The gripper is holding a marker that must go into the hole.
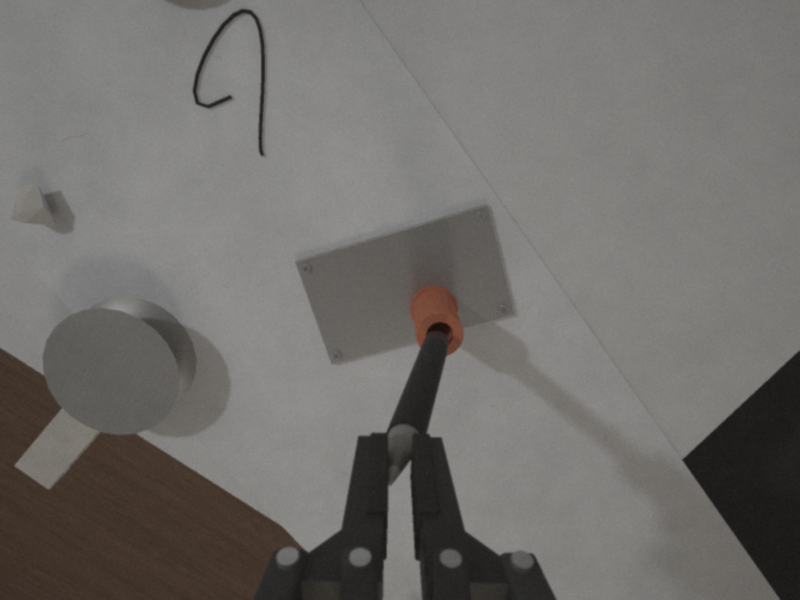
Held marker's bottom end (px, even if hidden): (436, 342)
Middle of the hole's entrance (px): (439, 335)
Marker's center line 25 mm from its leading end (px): (430, 360)
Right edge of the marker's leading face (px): (447, 340)
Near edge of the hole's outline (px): (437, 322)
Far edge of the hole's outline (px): (442, 347)
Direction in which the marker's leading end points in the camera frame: [0.19, -0.26, 0.95]
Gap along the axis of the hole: 8 mm
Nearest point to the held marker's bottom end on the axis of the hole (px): (440, 340)
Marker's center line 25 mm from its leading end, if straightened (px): (440, 361)
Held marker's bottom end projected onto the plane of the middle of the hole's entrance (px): (435, 337)
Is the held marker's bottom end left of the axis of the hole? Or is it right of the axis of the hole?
Left
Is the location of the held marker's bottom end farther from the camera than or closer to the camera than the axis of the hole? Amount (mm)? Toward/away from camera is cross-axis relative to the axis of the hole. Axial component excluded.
1 mm farther
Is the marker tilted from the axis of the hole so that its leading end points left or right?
Right
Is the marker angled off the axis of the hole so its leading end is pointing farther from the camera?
Yes
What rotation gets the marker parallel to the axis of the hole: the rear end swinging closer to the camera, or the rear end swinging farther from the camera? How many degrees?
3 degrees farther
